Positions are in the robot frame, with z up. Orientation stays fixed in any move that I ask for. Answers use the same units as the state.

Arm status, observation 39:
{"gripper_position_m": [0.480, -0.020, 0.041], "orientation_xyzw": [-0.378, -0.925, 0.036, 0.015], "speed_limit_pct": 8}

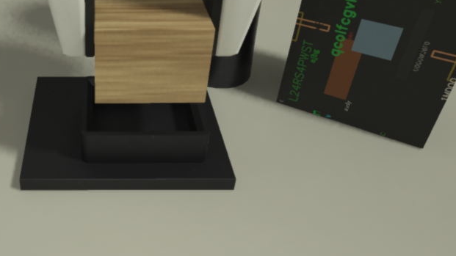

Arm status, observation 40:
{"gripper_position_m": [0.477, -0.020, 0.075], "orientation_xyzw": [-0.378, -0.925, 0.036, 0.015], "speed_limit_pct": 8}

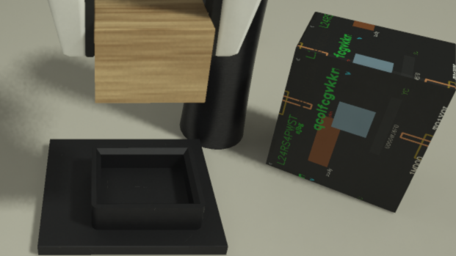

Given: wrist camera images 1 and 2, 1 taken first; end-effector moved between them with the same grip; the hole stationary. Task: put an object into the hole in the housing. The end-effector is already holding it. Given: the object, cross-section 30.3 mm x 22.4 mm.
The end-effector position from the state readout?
[0.477, -0.020, 0.075]

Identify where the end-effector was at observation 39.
[0.480, -0.020, 0.041]

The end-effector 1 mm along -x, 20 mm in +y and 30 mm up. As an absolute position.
[0.476, 0.000, 0.105]
